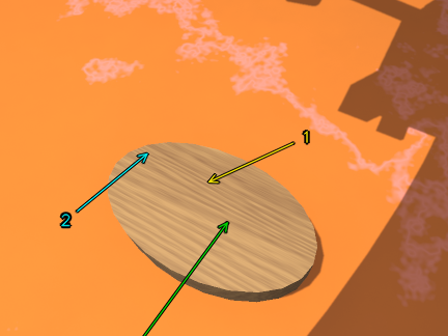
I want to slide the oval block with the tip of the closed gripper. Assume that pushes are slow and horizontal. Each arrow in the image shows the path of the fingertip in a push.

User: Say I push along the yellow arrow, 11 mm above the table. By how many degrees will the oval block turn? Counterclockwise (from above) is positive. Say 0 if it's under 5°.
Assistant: 18
